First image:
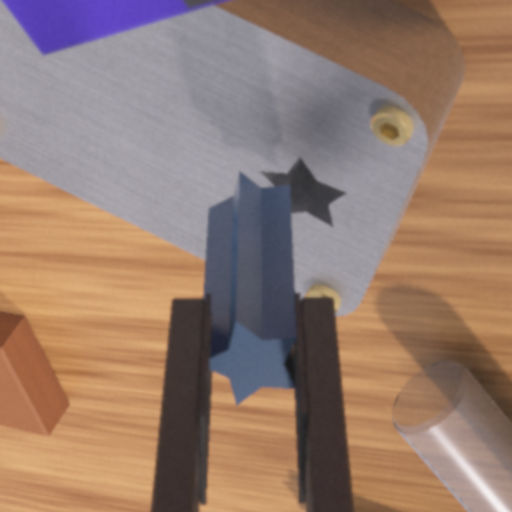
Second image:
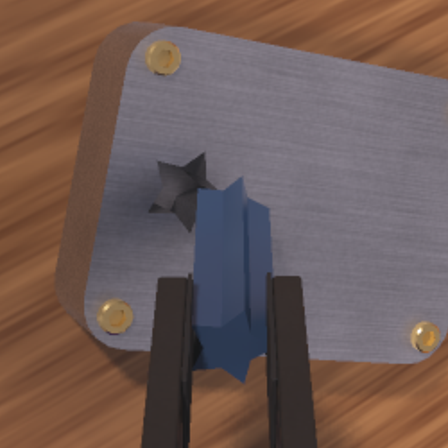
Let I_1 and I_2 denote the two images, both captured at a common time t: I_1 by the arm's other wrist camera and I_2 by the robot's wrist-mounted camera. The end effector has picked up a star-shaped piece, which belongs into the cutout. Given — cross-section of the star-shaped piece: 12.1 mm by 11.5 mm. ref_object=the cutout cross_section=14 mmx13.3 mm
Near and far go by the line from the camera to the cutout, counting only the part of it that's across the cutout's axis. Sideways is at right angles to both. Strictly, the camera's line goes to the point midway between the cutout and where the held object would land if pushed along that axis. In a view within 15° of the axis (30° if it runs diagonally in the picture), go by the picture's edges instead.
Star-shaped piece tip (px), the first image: (253, 208)
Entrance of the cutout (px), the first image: (303, 192)
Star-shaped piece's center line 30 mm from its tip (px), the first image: (253, 330)
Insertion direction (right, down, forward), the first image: [0.38, -0.62, 0.69]
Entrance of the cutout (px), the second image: (185, 190)
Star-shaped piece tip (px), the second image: (230, 208)
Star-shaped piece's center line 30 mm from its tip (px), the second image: (229, 317)
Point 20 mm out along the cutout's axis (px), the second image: (237, 213)
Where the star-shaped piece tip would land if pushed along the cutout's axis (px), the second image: (211, 200)
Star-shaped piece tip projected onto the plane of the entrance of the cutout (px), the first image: (274, 173)
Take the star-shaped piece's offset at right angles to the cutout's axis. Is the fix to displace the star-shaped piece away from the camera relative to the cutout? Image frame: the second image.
No
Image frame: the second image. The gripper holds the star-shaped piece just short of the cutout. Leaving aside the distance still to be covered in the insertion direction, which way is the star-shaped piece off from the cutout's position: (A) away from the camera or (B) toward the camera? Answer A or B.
A
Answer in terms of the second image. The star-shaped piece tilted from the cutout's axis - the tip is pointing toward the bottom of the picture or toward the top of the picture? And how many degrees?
Up, 27.4°
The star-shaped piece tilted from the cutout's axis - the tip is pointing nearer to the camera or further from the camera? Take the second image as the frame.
Further
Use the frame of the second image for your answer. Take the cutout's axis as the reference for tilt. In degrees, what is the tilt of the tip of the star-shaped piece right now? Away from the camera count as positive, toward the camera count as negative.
+14.0°
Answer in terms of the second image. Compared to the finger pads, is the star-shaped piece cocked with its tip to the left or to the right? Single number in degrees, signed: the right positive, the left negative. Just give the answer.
0.0
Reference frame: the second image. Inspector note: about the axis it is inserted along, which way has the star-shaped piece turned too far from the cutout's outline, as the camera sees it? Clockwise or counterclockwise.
counterclockwise
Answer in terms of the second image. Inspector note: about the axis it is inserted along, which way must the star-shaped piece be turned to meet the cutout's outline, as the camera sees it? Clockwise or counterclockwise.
clockwise
